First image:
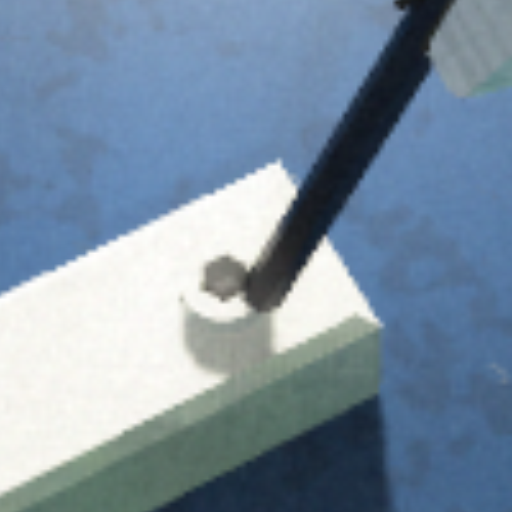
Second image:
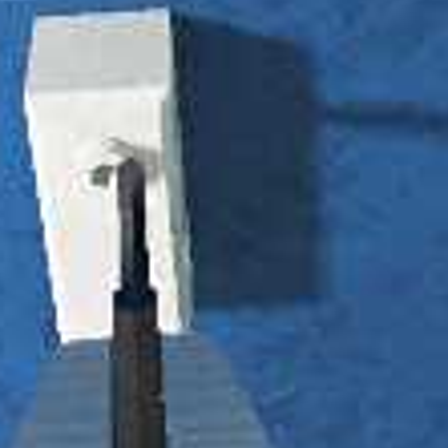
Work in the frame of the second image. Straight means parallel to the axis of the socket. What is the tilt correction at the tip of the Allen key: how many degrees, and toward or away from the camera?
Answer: 21° toward the camera
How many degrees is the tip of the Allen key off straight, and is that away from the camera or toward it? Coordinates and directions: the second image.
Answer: 21°, away from the camera
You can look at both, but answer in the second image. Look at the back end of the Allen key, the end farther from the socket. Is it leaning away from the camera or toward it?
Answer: Toward it
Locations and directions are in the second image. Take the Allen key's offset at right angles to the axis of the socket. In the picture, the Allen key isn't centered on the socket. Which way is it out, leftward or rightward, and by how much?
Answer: Rightward, 3.4 mm
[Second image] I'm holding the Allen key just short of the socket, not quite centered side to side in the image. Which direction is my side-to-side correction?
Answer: Leftward.
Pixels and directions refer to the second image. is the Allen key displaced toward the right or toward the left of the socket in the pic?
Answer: toward the right
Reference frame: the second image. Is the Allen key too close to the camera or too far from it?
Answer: Too close
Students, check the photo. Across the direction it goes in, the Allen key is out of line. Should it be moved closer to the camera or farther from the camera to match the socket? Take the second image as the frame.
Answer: Farther
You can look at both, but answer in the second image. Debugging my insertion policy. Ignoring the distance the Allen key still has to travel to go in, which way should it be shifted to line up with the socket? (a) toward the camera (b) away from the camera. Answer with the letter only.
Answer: b
